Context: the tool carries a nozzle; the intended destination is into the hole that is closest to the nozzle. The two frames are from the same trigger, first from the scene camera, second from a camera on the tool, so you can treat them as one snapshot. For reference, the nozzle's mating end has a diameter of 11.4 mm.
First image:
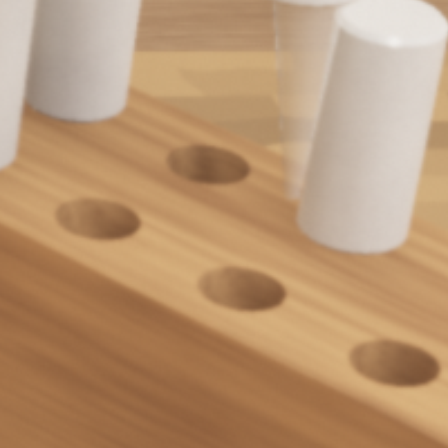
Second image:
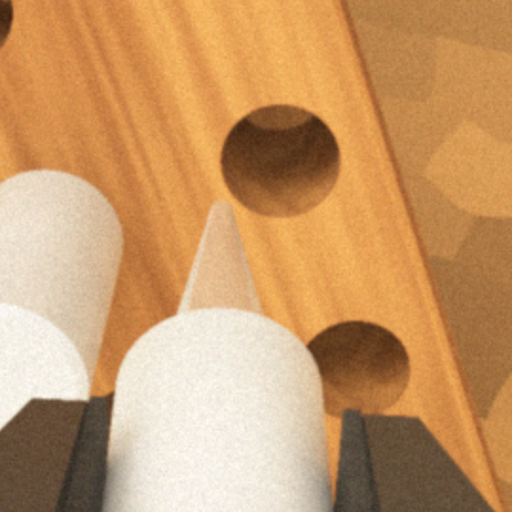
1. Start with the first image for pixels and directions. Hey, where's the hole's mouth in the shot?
(241, 289)
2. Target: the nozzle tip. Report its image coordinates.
(291, 196)
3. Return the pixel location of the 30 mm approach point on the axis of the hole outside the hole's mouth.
(270, 124)
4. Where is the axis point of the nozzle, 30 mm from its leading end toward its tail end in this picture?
(307, 19)
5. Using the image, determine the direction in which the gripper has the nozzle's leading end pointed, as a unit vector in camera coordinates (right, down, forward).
[0.01, 0.86, 0.51]
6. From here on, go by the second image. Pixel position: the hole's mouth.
(280, 162)
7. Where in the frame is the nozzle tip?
(221, 209)
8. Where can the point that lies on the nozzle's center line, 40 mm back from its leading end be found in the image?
(218, 423)
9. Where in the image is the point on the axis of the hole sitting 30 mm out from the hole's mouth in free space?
(283, 261)
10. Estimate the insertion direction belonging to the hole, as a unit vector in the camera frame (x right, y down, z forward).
[0.01, -0.42, 0.91]
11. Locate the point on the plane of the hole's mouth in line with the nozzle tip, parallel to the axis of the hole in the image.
(225, 161)
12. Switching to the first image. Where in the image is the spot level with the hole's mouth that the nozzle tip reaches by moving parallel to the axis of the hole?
(276, 281)
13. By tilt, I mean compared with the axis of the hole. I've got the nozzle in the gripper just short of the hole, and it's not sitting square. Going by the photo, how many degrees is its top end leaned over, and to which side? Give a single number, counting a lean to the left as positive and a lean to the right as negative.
4.7°
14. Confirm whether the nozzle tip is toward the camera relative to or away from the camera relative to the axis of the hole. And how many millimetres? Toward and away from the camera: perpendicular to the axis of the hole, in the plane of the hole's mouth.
Away, 4.1 mm
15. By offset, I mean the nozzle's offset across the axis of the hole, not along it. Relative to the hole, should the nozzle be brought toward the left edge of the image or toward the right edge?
It should be brought toward the left edge.
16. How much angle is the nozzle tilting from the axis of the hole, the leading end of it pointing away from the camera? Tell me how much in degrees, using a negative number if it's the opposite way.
-4.1
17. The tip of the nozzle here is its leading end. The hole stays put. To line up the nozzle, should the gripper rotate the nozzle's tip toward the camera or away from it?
Rotate the tip 4.1° away from the camera.
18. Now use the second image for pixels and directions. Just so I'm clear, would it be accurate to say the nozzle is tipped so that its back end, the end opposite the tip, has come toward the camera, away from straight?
No
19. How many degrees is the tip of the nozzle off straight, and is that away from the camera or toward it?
6.1°, toward the camera
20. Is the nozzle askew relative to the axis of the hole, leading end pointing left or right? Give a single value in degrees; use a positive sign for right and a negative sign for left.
-1.3
